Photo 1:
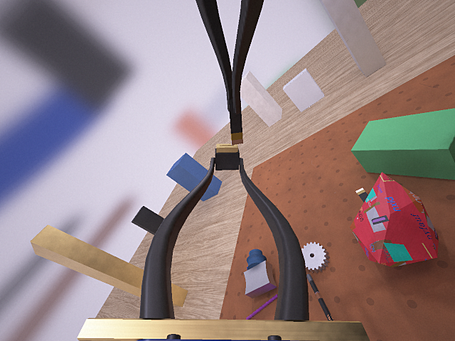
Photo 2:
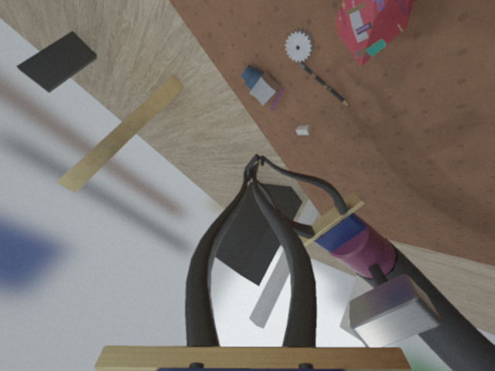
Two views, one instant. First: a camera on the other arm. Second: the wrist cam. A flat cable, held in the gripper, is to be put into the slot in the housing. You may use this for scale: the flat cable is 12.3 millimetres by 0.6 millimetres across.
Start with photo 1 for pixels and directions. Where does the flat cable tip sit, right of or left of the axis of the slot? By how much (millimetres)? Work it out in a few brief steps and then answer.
Tip at (237, 144), slot at (227, 145)
Gap along the axis ≈ 1.0 mm
Pushed straight in, it lands at (237, 145)
Its miss has a component of 10.3 px right
Scale that way ≈ 1.11 px/mm
Offset = 10.3 / 1.11 = 9.3 mm
So: right, 9.3 mm

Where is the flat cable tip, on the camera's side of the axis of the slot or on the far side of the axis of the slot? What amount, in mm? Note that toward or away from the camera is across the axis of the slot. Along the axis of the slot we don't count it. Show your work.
Photo 1: tip at (237, 144), slot at (227, 145)
Photo 2: tip at (259, 165), slot at (254, 171)
Let g be the gap along the axis, d the offset away from photo 1's camera, and s the offset to the right in photo 1
s ≈ 9.3 mm
In photo 1 it looks 1.3 mm out along the axis: 0.89 g + 0.45 d - 0.01 s = 1.3
In photo 2 it looks -6.2 mm out along the axis: 0.43 g - 0.65 d - 0.63 s = -6.2
Solving: g = 1.0 mm, d = 1.2 mm
So: far side, 1.2 mm

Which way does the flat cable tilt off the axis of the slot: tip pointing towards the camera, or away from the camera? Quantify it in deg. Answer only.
towards, 19°

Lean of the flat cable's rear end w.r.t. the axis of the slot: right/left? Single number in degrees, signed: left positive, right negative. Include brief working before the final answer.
Tip at (237, 144)
20 mm back along its center line: (236, 121)
If it were straight, that would be at (238, 122)
The difference has a component of 2.4 px left
At about 1.17 px/mm, that's 2.4 / 1.17 = 2.1 mm
Its rear end leans asin(2.1 / 20) = 6° that way, so its tip points right
So: 6

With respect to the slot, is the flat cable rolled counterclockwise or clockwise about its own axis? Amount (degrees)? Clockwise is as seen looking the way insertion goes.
counterclockwise, 29°

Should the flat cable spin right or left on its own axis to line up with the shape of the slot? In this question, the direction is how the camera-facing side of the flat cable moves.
left

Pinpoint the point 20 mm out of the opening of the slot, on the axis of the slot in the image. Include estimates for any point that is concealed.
(227, 123)

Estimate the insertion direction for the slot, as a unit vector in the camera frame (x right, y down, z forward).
[-0.01, 0.82, 0.57]

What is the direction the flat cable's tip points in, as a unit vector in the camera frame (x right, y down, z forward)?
[0.08, 0.96, 0.27]

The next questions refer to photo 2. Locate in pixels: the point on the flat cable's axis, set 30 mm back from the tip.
(250, 173)

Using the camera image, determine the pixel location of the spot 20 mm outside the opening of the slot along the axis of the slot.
(254, 181)

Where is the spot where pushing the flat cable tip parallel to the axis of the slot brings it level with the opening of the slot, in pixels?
(259, 165)

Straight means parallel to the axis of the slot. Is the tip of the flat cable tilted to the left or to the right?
The tip is tilted to the right.

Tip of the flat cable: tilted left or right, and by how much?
Right by 17°
